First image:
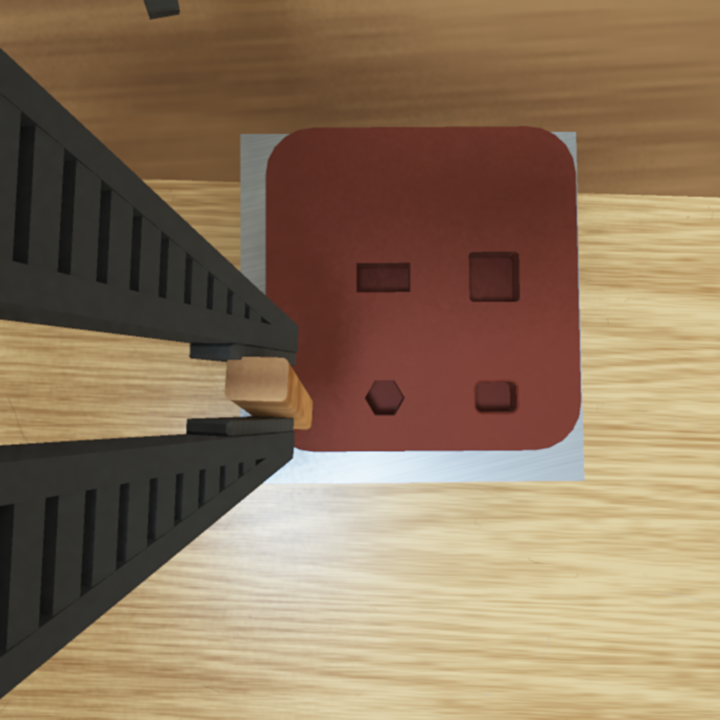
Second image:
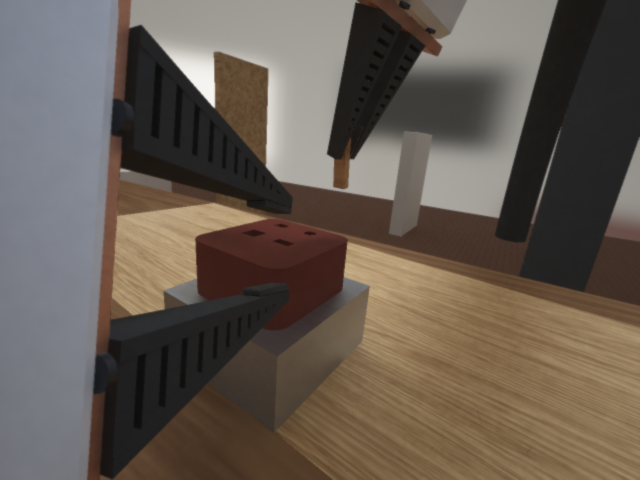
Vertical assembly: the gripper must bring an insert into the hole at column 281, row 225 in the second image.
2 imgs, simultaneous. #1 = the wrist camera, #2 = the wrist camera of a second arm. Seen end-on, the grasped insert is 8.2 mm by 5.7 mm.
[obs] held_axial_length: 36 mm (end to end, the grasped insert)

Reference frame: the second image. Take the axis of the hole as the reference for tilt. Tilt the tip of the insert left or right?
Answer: Left

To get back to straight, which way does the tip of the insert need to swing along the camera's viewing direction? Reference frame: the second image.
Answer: Toward the camera

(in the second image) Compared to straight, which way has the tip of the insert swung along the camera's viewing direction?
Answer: Away from the camera

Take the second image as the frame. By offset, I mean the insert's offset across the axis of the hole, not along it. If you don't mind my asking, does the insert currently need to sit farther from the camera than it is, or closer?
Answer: farther

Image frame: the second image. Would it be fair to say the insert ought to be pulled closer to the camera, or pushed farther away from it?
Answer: pushed

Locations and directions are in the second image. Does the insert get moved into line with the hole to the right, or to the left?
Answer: left

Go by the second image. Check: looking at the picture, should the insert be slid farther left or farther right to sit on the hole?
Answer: Farther left
